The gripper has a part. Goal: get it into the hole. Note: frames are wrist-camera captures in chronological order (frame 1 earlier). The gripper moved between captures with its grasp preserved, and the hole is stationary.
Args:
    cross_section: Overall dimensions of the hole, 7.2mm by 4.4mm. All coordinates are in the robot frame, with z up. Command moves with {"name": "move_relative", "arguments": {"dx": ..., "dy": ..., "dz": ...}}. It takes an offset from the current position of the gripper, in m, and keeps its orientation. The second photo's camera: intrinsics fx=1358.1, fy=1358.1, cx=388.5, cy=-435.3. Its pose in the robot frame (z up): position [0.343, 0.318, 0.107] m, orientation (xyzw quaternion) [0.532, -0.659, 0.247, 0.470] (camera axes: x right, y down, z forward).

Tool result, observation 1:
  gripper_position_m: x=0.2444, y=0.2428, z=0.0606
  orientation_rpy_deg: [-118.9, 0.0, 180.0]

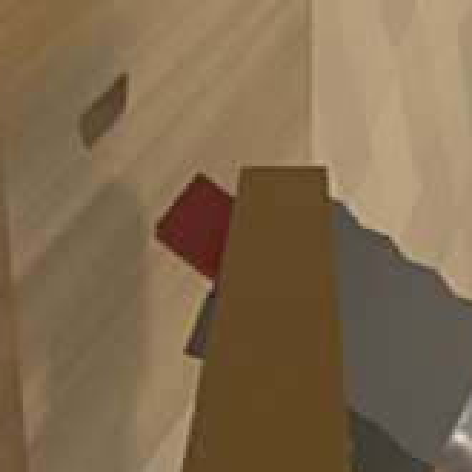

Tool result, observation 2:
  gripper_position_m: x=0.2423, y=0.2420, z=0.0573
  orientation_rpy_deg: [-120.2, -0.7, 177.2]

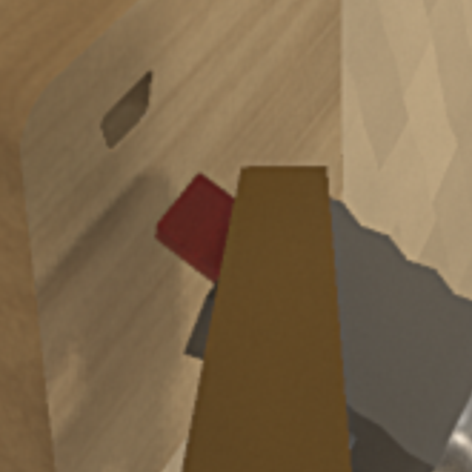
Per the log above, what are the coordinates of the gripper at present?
x=0.2423, y=0.2420, z=0.0573

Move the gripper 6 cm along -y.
{"name": "move_relative", "arguments": {"dx": 0.0000, "dy": -0.0600, "dz": 0.0000}}
